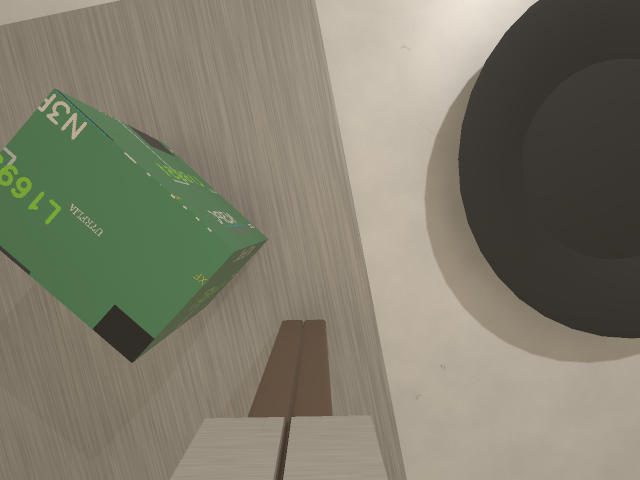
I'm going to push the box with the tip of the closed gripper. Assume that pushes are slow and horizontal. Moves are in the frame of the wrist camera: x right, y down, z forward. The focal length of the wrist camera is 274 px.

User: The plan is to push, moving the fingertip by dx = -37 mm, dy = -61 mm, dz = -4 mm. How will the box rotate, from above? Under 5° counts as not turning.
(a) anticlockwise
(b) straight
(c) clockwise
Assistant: a

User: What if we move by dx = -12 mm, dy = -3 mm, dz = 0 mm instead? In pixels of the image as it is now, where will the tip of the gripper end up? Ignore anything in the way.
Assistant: (283, 330)

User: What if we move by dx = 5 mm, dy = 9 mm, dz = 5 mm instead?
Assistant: (312, 346)
